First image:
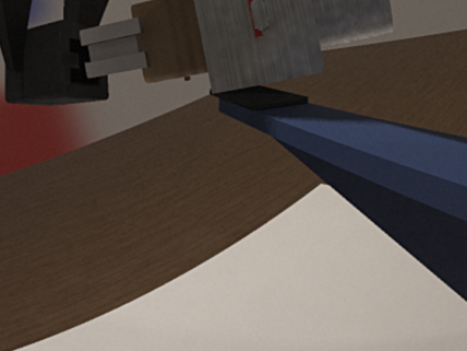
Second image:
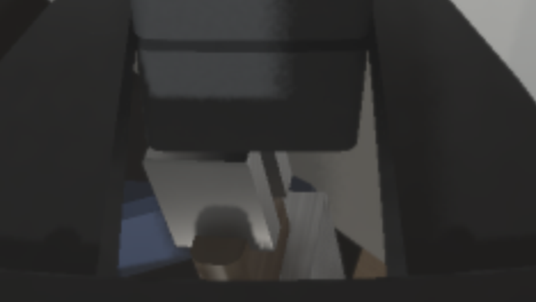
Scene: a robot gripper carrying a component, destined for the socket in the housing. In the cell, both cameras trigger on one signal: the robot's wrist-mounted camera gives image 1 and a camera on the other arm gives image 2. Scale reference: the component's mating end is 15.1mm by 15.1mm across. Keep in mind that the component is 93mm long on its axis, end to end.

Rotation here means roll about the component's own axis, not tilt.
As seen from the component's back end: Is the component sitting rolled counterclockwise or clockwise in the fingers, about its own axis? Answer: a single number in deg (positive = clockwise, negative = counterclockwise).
+3
